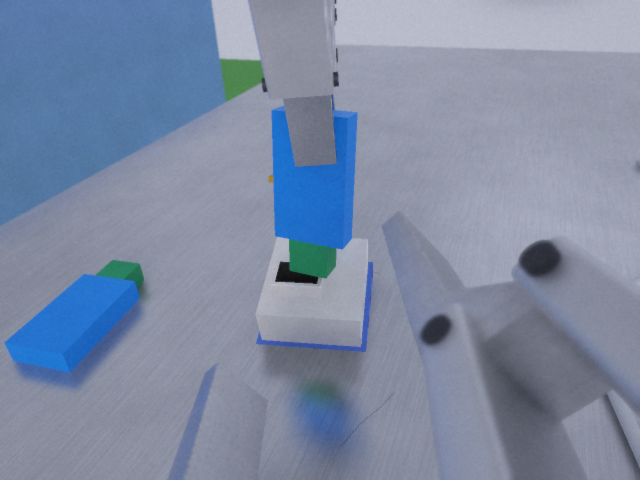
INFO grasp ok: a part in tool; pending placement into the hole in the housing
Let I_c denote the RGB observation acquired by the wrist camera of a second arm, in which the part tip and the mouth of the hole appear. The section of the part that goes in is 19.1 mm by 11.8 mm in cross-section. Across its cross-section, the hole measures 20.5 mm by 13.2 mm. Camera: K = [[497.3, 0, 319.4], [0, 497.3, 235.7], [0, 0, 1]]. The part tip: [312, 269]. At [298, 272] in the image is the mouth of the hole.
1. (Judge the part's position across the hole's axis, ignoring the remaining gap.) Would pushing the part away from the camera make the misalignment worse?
No
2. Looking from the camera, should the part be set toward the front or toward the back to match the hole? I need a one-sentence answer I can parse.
It should be set toward the back.
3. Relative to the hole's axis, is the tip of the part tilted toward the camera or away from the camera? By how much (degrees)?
toward, 17 deg
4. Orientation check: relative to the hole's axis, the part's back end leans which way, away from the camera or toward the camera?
away
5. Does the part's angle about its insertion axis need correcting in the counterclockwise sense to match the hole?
Yes.
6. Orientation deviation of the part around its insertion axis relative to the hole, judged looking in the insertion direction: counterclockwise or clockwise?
clockwise
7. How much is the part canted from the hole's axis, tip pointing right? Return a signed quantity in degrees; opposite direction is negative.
-7
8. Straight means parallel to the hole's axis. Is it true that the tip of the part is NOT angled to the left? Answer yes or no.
no
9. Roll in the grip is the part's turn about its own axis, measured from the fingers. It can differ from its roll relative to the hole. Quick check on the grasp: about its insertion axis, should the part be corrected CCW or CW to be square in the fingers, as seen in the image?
CCW
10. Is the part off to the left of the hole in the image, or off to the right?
It's off to the right.
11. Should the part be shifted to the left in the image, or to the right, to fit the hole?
It should be shifted to the left.
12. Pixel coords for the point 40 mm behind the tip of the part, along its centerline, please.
[313, 190]
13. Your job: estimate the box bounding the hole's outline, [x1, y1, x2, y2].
[274, 261, 320, 283]
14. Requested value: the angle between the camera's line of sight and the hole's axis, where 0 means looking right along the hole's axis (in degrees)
43 deg
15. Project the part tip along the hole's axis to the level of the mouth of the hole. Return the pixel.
[313, 272]
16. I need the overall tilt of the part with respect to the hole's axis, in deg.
18 deg
